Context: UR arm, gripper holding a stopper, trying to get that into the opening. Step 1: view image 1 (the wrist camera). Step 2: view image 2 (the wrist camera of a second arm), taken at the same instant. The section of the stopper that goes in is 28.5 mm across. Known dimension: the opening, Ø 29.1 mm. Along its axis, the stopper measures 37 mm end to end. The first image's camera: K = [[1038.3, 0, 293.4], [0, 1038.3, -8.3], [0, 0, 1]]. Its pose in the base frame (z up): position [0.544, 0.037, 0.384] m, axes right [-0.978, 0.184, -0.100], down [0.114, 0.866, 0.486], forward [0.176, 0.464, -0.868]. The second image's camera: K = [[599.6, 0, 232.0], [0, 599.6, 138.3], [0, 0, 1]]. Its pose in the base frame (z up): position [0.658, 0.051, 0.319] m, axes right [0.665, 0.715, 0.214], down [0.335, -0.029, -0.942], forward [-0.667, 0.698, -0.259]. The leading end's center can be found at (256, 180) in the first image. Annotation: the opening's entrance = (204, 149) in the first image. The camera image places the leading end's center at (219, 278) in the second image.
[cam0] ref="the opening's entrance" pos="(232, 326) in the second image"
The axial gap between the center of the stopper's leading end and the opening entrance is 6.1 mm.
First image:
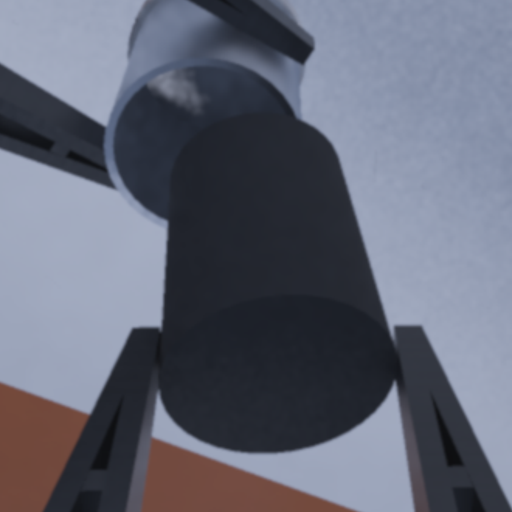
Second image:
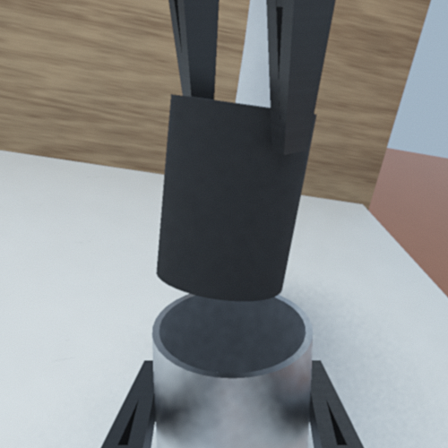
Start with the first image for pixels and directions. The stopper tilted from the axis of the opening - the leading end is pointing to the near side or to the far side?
Near side

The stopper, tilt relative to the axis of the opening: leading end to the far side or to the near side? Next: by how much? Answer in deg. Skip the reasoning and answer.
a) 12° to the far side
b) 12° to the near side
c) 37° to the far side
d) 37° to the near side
b

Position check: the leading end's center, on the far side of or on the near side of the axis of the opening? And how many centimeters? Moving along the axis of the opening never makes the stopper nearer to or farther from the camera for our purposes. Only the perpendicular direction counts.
Far side, 0.14 cm

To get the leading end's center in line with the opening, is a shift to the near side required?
Yes

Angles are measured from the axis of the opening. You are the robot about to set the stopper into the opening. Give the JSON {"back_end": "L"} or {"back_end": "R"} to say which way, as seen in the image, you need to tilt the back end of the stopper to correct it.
{"back_end": "L"}

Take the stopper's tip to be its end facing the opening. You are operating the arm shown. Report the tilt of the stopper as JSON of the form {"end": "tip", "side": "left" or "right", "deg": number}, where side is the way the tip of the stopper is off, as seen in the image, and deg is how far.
{"end": "tip", "side": "left", "deg": 7}
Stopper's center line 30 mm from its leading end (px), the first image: (274, 334)
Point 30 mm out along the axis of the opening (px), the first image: (189, 254)
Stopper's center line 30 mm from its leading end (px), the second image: (239, 137)
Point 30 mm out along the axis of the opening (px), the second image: (232, 184)
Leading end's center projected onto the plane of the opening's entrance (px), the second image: (219, 304)
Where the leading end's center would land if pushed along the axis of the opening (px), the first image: (257, 161)

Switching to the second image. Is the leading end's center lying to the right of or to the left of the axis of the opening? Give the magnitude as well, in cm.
Left, 0.26 cm
